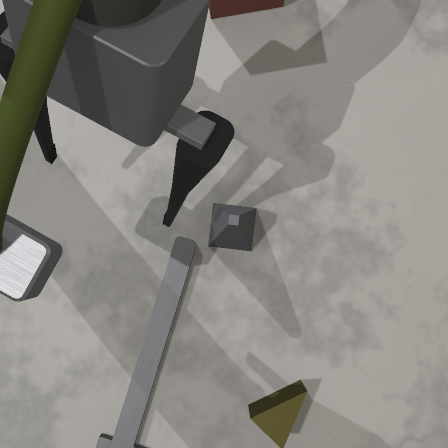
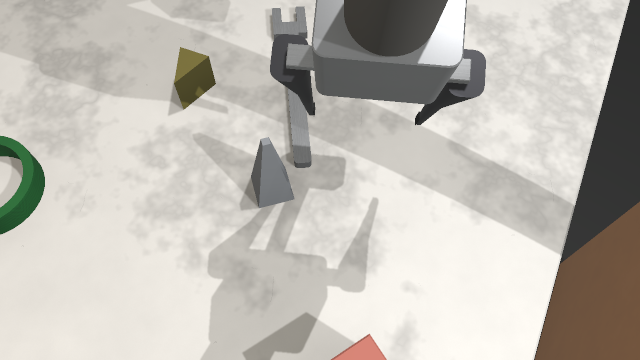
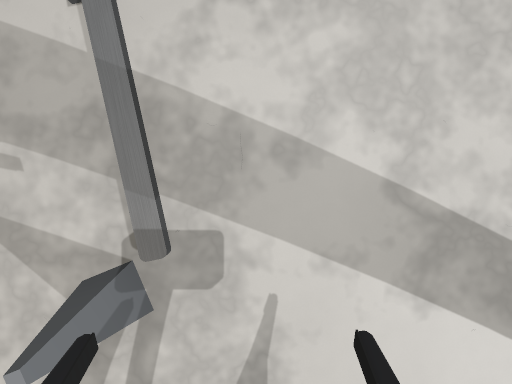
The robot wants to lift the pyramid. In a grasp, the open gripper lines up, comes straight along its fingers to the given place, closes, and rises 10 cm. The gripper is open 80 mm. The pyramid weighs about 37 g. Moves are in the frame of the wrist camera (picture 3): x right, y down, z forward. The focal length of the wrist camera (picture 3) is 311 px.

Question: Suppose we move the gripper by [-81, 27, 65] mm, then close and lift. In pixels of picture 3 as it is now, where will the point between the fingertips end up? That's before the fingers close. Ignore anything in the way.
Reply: [80, 331]

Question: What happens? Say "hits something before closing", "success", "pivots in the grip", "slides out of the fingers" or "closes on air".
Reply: success
